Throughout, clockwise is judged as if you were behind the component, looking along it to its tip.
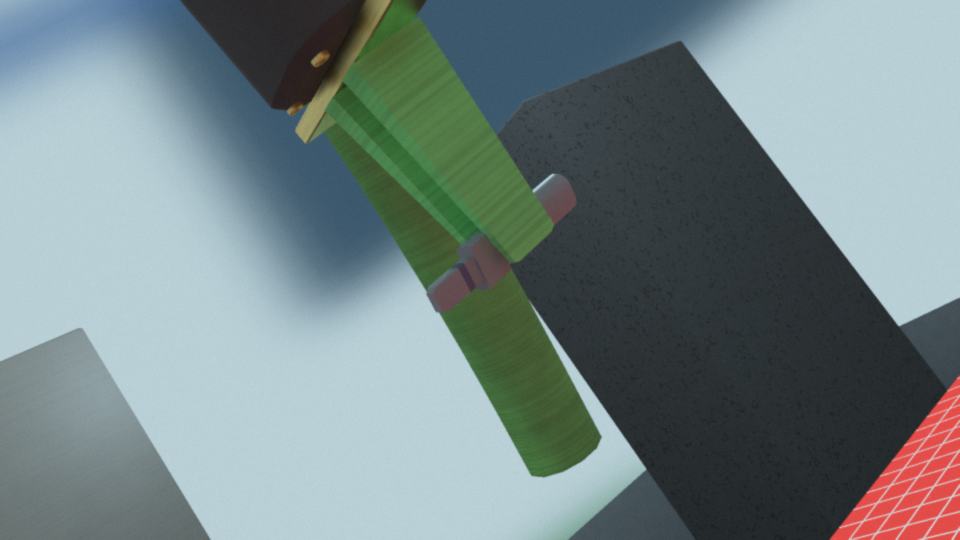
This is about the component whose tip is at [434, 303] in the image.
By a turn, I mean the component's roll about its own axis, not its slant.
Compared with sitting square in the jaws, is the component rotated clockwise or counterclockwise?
counterclockwise
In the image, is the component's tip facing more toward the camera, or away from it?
toward
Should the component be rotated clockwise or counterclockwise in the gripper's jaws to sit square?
clockwise
